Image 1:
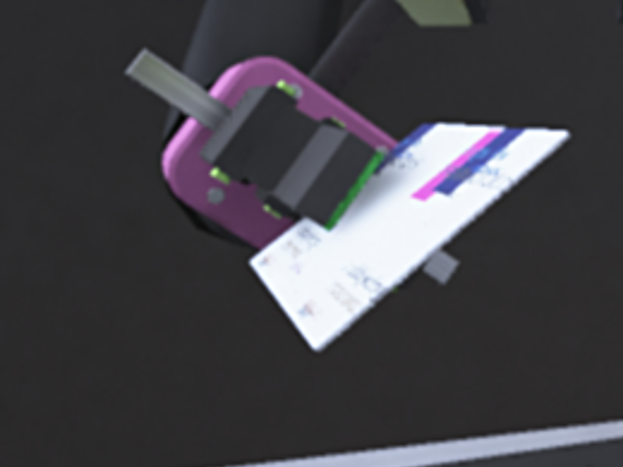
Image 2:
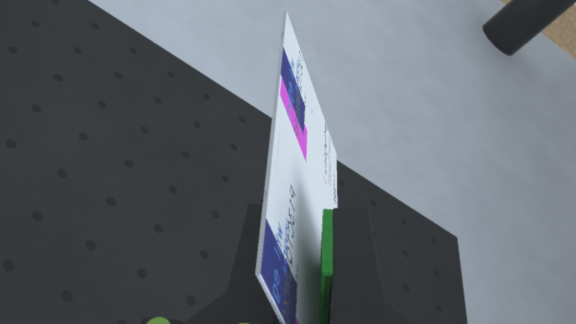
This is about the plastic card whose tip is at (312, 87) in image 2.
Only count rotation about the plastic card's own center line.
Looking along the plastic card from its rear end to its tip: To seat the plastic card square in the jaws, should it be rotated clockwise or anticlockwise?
Clockwise
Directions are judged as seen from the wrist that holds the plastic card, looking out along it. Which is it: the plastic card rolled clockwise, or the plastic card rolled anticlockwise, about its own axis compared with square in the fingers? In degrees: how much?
17 deg anticlockwise
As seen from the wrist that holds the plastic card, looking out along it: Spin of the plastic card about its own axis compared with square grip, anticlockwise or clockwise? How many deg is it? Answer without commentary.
17 deg anticlockwise
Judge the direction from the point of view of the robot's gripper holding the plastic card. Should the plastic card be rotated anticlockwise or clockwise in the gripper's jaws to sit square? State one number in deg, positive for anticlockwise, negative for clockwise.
-17
